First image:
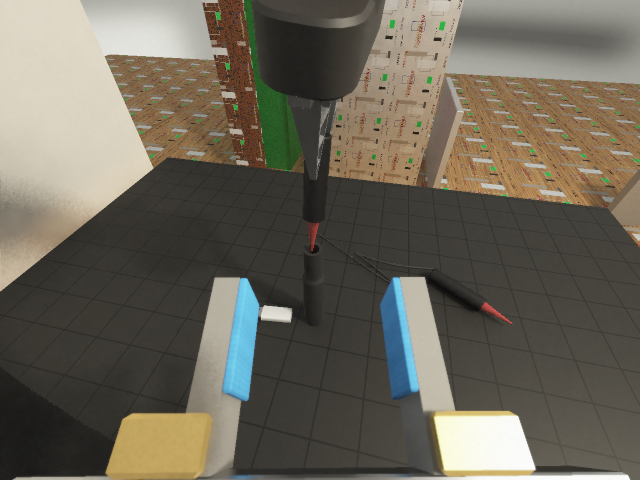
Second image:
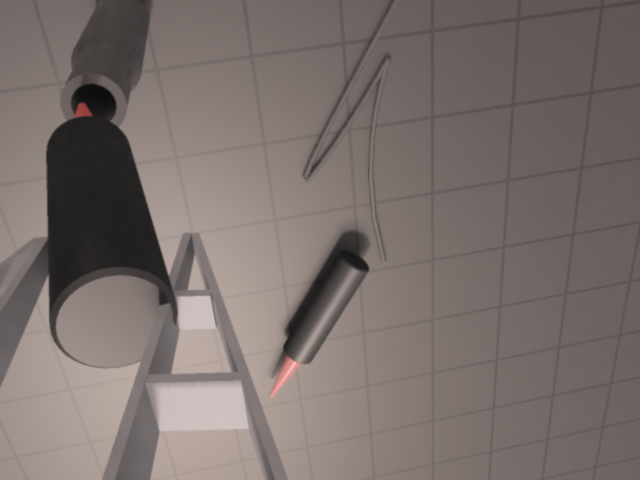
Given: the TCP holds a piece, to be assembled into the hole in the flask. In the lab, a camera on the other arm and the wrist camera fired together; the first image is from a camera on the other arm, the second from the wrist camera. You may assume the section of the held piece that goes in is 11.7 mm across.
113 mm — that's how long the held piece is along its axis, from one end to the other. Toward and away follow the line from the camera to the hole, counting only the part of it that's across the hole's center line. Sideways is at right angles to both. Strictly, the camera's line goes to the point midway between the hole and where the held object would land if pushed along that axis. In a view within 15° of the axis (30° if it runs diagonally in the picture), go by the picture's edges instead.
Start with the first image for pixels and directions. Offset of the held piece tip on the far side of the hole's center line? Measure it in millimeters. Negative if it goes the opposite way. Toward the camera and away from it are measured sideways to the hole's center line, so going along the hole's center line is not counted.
-3.0
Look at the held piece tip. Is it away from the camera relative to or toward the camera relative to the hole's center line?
Toward
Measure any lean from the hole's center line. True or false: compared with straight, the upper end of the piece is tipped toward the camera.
False
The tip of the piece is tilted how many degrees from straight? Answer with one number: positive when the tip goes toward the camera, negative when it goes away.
+8°
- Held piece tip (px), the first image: (311, 250)
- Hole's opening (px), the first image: (312, 248)
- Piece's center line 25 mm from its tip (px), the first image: (312, 229)
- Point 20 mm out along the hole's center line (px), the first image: (312, 234)
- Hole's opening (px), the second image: (93, 105)
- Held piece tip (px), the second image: (82, 106)
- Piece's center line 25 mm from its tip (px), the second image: (86, 136)
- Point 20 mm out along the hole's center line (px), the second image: (86, 127)
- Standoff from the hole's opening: 1.4 mm
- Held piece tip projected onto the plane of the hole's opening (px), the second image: (82, 105)
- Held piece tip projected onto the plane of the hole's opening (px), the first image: (311, 251)
